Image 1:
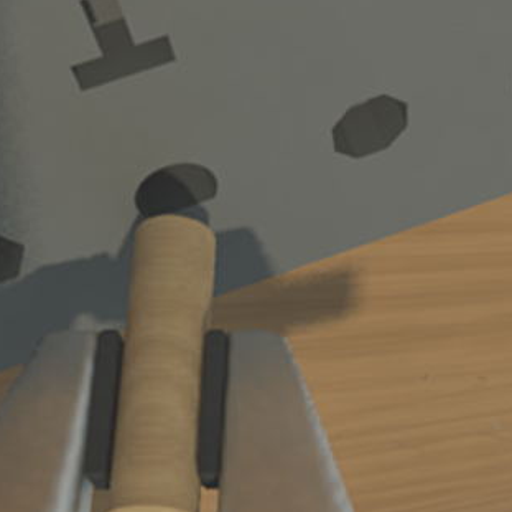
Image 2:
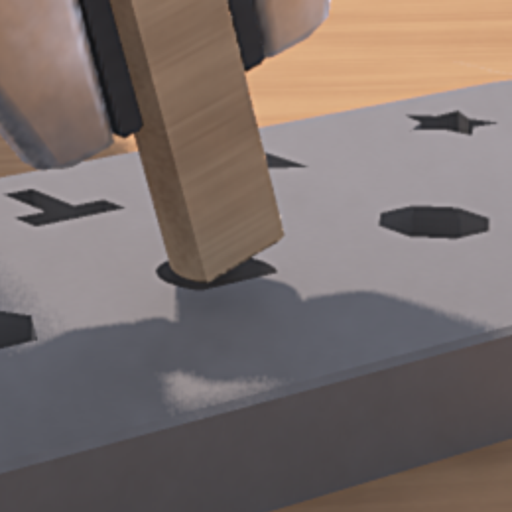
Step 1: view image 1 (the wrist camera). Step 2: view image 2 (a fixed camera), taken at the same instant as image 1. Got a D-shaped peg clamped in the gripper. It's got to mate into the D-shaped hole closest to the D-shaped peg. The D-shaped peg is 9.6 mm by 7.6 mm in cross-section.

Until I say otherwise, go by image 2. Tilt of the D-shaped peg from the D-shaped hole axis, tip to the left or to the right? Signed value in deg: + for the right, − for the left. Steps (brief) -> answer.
Tip at (228, 254)
20 mm back along its center line: (171, 37)
If it were straight, that would be at (234, 10)
The difference has a component of 62.4 px to the left
At about 12.87 px/mm, that's 62.4 / 12.87 = 4.8 mm
Its back end leans asin(4.8 / 20) = 14° that way, so its tip points to the right
Answer: 14
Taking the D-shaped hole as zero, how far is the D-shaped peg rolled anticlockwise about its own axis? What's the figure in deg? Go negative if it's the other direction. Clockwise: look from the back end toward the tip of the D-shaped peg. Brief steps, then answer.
Across its tip, its midline runs from (187, 277) to (268, 231)
Matched to the D-shaped hole, that would run from (190, 279) to (265, 229)
So it's rolled about 5° clockwise
Answer: -5
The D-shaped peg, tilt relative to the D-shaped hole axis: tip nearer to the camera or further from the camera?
Further
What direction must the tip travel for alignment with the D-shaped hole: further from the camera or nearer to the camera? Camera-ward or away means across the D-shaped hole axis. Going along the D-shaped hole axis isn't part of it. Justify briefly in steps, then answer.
Image 2: tip at (228, 254), D-shaped hole at (216, 272)
Image 1: tip at (176, 234), D-shaped hole at (176, 193)
Let g be the gap along the axis, d the offset away from image 2's camera, and s the offset to the right in image 2
s ≈ 0.9 mm
In image 2 it looks 1.5 mm out along the axis: 0.95 g + 0.31 d = 1.5
In image 1 it looks 4.5 mm out along the axis: 0.77 g - 0.51 d + 0.39 s = 4.5
Solving: g = 2.8 mm, d = -3.9 mm
Answer: Further
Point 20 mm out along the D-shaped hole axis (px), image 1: (223, 330)
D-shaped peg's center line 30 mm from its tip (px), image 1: (157, 469)
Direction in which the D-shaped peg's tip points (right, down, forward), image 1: [0.00, -0.92, 0.39]
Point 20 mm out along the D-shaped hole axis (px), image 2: (222, 34)
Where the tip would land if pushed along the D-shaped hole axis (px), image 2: (227, 287)
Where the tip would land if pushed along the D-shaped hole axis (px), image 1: (170, 216)
